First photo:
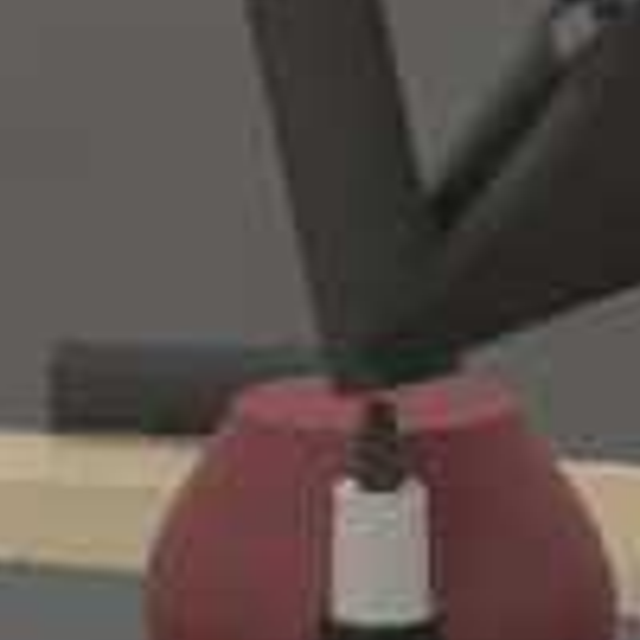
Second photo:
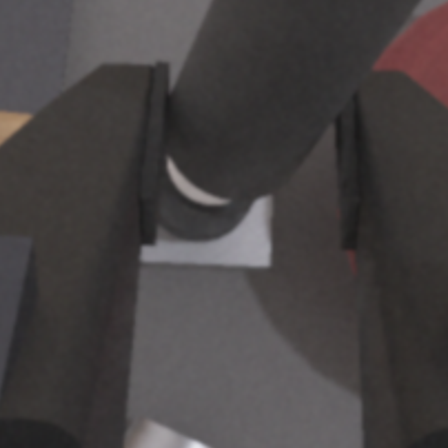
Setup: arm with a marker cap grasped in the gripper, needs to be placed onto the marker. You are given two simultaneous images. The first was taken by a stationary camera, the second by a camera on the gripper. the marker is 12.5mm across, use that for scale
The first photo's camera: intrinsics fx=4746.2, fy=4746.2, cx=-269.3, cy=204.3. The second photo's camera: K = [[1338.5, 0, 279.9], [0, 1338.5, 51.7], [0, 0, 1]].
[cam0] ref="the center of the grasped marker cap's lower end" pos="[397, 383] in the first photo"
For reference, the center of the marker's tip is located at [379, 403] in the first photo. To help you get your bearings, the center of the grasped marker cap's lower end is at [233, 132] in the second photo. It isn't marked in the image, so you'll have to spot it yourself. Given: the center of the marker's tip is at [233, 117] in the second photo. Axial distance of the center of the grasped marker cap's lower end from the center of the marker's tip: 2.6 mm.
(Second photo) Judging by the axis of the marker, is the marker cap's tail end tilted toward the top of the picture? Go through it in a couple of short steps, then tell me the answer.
Bottom at [233, 132]
30 mm back along its center line: [303, 11]
If it were straight, that would be at [264, 69]
The difference has a component of 61.7 px toward the top of the picture
At about 10.23 px/mm, that's 61.7 / 10.23 = 6.0 mm
Its tail end leans asin(6.0 / 30) = 12° that way, so its bottom points toward the bottom of the picture
=> yes

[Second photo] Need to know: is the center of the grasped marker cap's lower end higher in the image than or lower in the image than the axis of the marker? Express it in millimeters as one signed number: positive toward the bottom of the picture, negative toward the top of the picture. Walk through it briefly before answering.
Bottom at [233, 132], marker at [233, 117]
Gap along the axis ≈ 2.6 mm
Pushed straight on, it lands at [231, 137]
Its miss has a component of 20.0 px toward the bottom of the picture
Scale that way ≈ 8.4 px/mm
Offset = 20.0 / 8.4 = 2.4 mm
=> 2.4

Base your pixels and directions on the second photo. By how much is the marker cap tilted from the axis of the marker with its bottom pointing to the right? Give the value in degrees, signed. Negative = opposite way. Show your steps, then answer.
Bottom at [233, 132]
30 mm back along its center line: [303, 11]
If it were straight, that would be at [264, 69]
The difference has a component of 40.0 px to the right
At about 10.51 px/mm, that's 40.0 / 10.51 = 3.8 mm
Its tail end leans asin(3.8 / 30) = 7° that way, so its bottom points to the left
=> -7

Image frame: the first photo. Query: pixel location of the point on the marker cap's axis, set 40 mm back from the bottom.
[329, 75]

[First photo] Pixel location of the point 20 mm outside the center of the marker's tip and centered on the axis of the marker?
[377, 248]

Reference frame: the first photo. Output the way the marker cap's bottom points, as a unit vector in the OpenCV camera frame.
[0.22, 0.98, 0.02]

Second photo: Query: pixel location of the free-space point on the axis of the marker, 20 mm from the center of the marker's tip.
[251, 77]

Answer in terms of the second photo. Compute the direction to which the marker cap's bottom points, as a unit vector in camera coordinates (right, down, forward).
[-0.25, 0.44, 0.86]

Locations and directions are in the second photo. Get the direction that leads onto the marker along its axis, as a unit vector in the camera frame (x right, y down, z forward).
[-0.13, 0.25, 0.96]

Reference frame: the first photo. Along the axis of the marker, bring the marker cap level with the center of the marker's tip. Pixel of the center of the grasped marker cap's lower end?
[398, 404]
